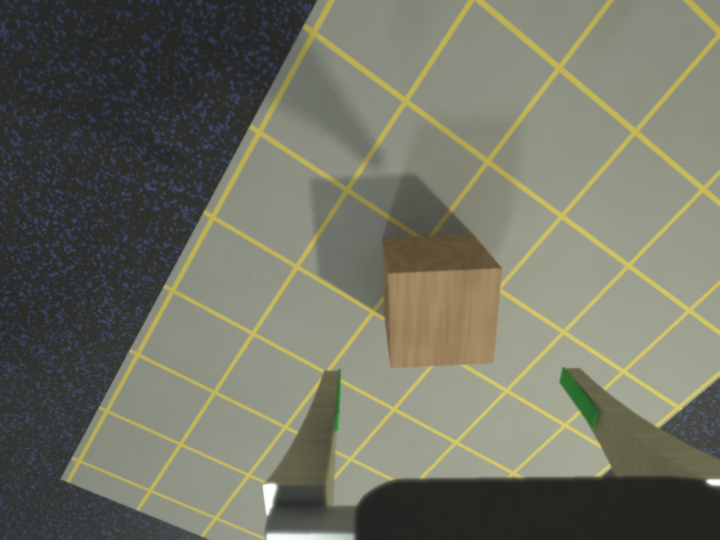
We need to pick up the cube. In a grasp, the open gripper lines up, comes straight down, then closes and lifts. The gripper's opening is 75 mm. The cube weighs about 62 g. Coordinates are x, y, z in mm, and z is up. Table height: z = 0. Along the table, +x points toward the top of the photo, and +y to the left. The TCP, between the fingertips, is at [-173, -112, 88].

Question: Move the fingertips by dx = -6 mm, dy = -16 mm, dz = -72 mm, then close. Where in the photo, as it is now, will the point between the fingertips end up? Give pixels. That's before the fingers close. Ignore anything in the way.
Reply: [451, 298]

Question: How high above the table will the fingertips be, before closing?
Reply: 16 mm

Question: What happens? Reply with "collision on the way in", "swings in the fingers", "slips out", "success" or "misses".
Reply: success

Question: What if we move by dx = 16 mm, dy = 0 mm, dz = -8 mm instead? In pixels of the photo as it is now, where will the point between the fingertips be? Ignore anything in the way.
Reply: [449, 322]

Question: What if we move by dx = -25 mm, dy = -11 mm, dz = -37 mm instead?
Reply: [454, 370]

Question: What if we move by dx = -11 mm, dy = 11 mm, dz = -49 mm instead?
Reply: [402, 330]

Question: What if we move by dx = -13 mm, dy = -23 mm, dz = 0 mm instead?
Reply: [512, 405]

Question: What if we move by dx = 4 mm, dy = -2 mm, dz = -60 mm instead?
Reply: [430, 289]

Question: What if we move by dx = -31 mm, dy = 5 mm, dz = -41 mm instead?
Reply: [416, 377]

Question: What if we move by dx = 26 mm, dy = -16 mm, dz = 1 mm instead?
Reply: [510, 309]

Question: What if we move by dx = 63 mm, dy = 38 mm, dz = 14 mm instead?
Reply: [331, 205]
